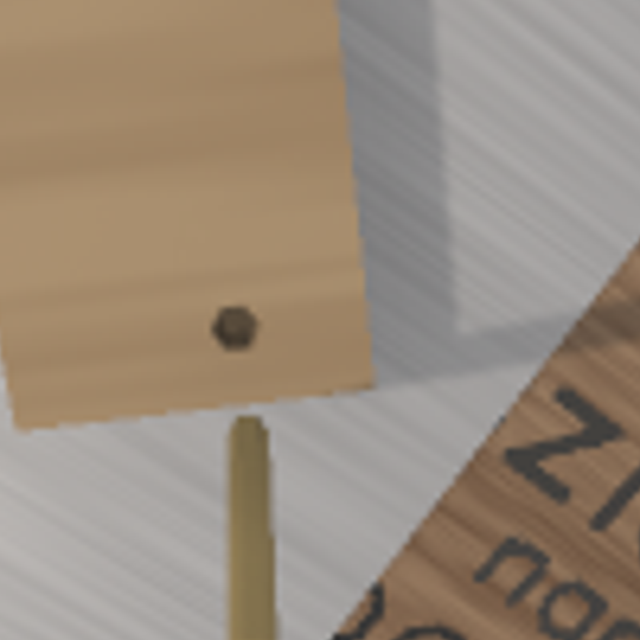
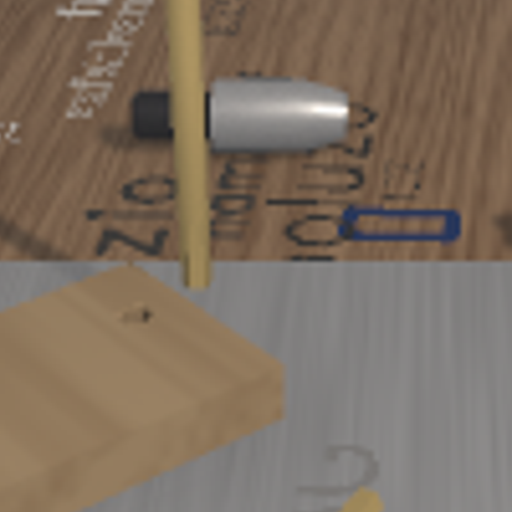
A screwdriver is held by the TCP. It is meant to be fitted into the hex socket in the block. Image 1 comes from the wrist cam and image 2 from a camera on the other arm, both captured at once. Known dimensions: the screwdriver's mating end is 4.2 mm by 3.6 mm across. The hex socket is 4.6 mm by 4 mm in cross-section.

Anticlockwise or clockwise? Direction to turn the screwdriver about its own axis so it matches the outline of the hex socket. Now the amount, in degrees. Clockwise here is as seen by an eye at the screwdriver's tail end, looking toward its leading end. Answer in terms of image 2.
Unclear from this view: somewhere between 12 deg clockwise and 23 deg anticlockwise. A closer look or another angle would help.
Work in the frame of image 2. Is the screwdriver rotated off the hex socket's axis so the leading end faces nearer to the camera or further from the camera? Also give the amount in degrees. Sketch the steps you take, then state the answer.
Leading end at (196, 284)
30 mm back along its center line: (186, 71)
If it were straight, that would be at (184, 73)
The difference has a component of 1.5 px further from the camera
At about 3.19 px/mm, that's 1.5 / 3.19 = 0.5 mm
Its tail end leans asin(0.5 / 30) = 1° that way, so its leading end points nearer to the camera
Answer: nearer, 1 deg
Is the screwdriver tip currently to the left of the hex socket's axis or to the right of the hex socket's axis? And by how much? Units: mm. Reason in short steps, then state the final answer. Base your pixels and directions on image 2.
Leading end at (196, 284), hex socket at (134, 314)
Gap along the axis ≈ 0.9 mm
Pushed straight in, it lands at (197, 290)
Its miss has a component of 64.2 px to the right
Scale that way ≈ 7.32 px/mm
Offset = 64.2 / 7.32 = 8.8 mm
Answer: right, 8.8 mm
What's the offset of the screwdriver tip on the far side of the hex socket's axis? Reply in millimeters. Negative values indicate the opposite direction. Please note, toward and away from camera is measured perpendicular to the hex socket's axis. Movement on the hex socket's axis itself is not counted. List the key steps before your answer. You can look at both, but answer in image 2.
Image 2: leading end at (196, 284), hex socket at (134, 314)
Image 1: leading end at (248, 432), hex socket at (236, 329)
Let g be the gap along the axis, d the offset away from image 2's camera, and s the offset to the right in image 2
s ≈ 8.8 mm
In image 2 it looks 3.3 mm out along the axis: 0.86 g + 0.5 d - 0.01 s = 3.3
In image 1 it looks 1.3 mm across the axis (right is positive): 0.92 d - 0.4 s = 1.3
Solving: g = 0.9 mm, d = 5.2 mm
Answer: 5.2
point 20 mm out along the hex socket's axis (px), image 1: (235, 407)
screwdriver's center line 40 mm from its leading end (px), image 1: (252, 623)
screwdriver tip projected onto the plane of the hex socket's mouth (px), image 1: (248, 428)
